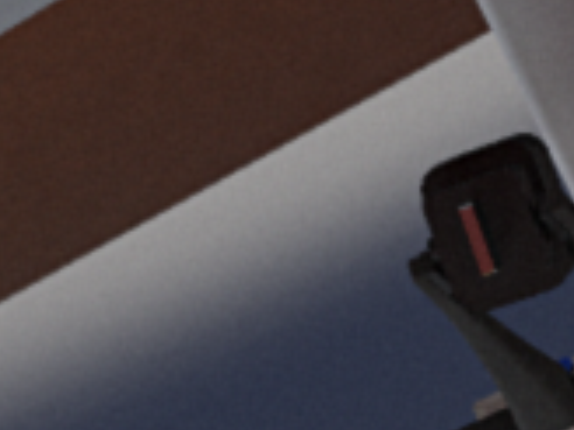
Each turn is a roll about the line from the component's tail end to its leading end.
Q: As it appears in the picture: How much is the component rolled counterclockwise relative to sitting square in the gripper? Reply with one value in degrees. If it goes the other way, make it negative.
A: -7

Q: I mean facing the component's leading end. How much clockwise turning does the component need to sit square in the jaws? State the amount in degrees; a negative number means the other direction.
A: -7
